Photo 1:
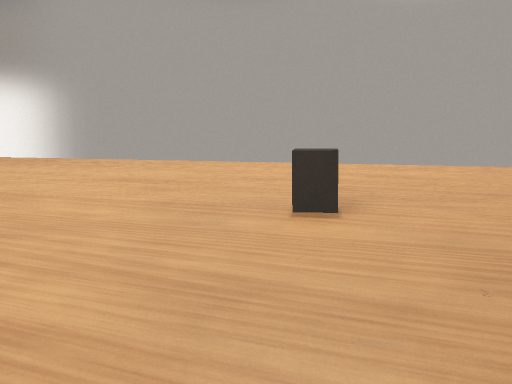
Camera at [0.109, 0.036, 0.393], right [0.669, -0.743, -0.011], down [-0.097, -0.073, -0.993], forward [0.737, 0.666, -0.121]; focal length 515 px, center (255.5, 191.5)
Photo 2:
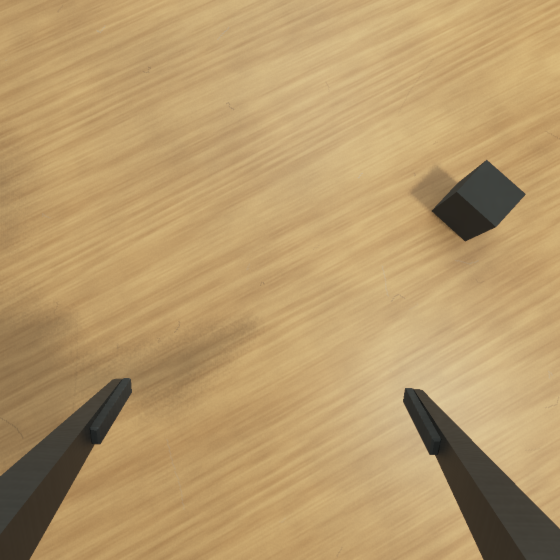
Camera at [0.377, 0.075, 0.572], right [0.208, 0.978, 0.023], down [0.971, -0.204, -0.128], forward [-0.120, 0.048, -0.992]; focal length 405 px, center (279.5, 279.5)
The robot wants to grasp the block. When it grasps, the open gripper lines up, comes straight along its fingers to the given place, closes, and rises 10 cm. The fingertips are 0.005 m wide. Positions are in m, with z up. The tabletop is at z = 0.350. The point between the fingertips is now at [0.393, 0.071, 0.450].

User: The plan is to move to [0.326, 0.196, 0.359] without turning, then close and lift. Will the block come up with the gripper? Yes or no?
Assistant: Yes

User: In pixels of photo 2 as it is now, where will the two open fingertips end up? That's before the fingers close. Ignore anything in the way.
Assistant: [393, 191] and [536, 198]

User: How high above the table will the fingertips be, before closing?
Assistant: 0.009 m
